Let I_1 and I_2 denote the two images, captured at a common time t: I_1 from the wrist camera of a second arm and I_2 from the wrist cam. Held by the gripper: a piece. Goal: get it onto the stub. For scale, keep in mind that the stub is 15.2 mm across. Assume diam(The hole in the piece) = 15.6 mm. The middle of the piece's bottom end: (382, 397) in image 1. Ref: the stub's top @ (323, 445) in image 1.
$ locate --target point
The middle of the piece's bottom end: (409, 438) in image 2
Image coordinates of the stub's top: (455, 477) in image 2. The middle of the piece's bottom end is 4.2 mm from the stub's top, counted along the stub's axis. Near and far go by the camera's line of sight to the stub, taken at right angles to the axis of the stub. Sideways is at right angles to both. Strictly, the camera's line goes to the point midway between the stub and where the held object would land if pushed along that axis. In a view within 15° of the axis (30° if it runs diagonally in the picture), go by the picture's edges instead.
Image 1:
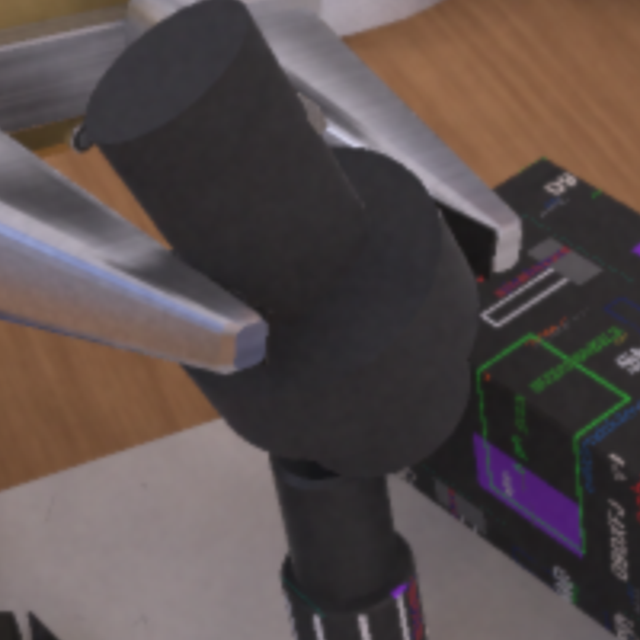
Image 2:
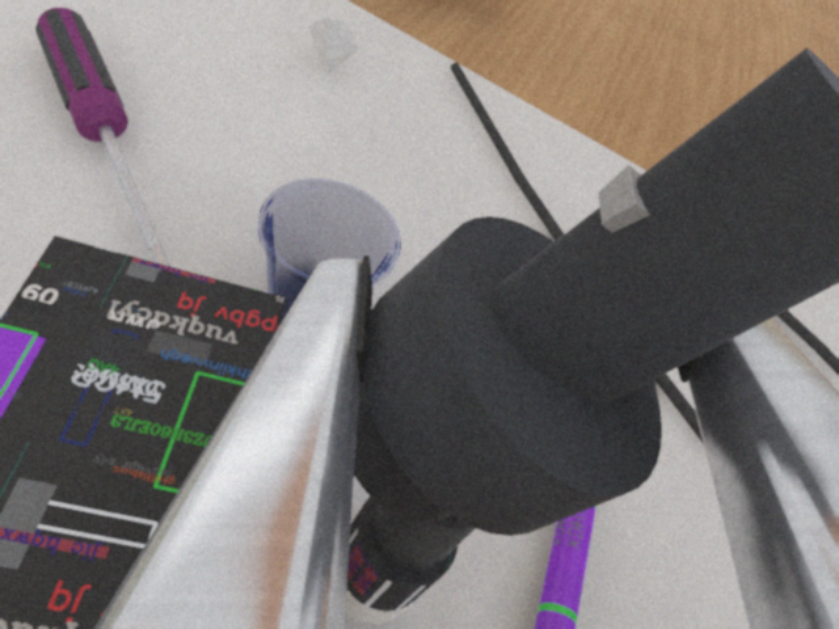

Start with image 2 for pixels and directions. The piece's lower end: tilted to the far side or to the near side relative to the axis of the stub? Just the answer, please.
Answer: near side
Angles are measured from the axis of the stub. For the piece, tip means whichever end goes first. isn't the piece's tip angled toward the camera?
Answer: yes
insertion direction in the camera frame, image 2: [-0.31, 0.59, 0.74]
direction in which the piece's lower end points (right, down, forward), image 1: [0.28, 0.47, 0.84]
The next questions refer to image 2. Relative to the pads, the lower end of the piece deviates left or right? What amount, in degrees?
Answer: left, 37°
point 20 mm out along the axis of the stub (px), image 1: (301, 333)
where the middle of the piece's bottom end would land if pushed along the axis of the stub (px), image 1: (386, 419)
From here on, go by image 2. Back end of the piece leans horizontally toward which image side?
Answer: Right
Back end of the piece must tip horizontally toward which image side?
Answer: Left
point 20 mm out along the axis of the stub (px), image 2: (507, 417)
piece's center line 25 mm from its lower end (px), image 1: (314, 294)
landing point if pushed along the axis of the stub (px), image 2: (401, 450)
